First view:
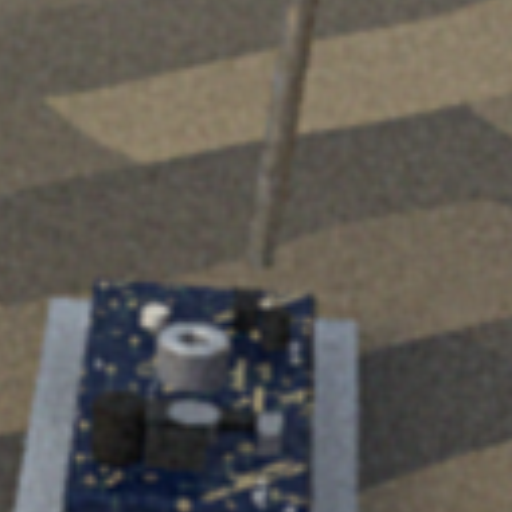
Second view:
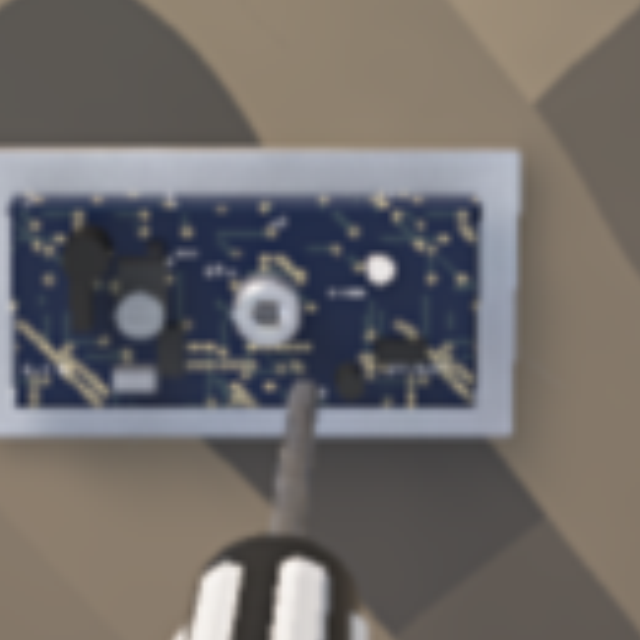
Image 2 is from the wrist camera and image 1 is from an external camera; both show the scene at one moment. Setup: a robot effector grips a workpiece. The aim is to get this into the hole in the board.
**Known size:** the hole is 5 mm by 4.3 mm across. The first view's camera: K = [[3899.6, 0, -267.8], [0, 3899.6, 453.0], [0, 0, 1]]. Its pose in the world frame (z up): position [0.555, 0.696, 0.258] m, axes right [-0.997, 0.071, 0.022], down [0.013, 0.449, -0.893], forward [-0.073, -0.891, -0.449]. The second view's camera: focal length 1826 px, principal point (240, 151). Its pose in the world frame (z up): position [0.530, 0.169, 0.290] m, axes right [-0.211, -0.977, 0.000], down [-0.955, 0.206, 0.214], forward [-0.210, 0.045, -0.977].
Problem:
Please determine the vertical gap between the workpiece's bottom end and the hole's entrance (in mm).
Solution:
10 mm

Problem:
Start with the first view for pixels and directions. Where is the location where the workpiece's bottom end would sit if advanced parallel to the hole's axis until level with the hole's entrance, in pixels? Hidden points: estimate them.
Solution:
(254, 326)

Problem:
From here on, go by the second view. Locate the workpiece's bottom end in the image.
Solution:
(304, 391)

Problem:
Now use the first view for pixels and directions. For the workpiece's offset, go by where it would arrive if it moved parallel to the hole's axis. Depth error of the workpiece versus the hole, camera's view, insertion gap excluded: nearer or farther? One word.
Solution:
farther

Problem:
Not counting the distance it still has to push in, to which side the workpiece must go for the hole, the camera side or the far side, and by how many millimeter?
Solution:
To the camera side, 6 mm.

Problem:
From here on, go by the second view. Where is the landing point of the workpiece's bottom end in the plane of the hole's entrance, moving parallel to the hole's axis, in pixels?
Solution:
(302, 369)

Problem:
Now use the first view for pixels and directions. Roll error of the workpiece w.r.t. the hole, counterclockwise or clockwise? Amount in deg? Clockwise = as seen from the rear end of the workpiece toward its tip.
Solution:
Unclear from this view: probably between 13 degrees clockwise and 27 degrees counterclockwise. A closer look or another angle would help.

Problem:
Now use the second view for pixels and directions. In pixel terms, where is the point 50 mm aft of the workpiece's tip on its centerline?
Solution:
(284, 550)

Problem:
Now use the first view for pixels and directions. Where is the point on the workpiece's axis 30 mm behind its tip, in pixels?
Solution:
(289, 78)

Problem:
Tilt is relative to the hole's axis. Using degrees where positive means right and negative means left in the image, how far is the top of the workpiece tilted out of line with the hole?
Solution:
3°

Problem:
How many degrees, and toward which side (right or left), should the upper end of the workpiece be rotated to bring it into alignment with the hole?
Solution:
3° to the left

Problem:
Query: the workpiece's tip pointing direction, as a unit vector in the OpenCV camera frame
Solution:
[-0.07, 0.85, 0.53]

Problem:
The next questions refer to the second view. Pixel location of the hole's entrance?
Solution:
(267, 315)

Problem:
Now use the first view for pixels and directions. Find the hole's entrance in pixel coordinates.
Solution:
(194, 337)

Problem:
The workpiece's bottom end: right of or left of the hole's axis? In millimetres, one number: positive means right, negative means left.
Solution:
9

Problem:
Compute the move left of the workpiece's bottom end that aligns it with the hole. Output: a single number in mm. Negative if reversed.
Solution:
9

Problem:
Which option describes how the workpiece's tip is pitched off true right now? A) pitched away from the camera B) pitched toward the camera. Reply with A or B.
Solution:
A

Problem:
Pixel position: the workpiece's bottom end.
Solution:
(260, 262)

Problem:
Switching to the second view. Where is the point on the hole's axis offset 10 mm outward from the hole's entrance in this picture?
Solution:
(268, 335)

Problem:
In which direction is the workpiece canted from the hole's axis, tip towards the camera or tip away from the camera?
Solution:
Towards

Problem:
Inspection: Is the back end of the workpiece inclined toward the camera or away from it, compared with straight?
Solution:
The back end is inclined 3° away from the camera.

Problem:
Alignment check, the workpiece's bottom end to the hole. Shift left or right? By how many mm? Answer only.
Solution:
Left, 5 mm

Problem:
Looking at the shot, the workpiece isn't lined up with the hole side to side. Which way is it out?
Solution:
Right
